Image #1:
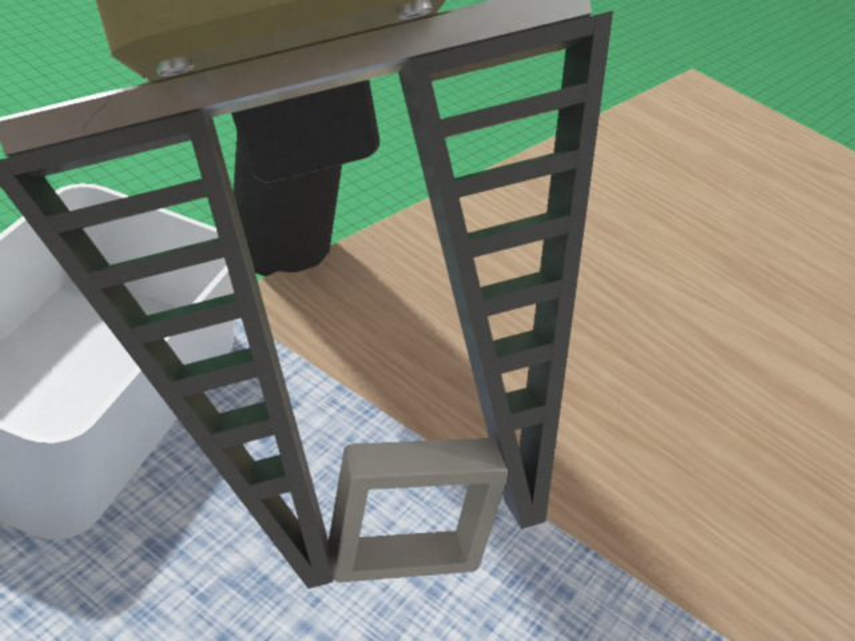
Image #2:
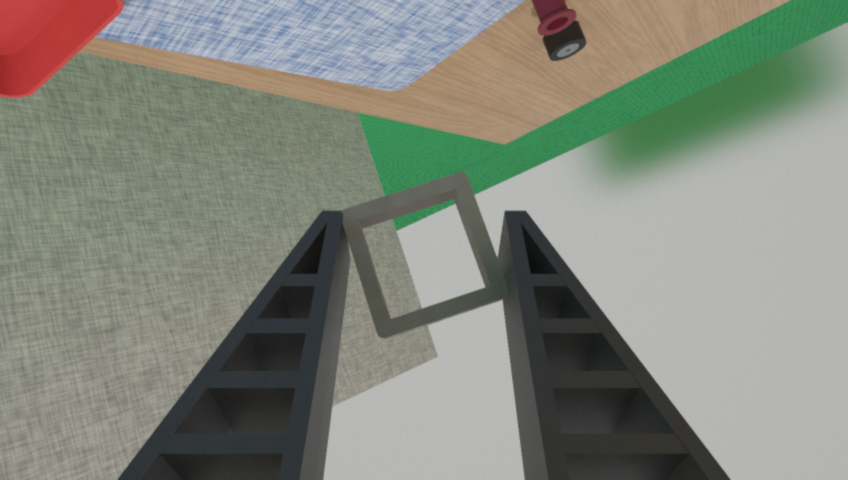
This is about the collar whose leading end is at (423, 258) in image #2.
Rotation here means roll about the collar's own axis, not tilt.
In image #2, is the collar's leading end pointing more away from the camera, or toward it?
away

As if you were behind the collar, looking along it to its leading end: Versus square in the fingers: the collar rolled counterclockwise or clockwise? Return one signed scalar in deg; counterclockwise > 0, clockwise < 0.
18.5

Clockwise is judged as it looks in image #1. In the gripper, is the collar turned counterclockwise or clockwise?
clockwise

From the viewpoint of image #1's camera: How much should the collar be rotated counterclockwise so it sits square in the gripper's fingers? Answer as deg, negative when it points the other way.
18.5

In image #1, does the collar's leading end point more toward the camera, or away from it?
toward
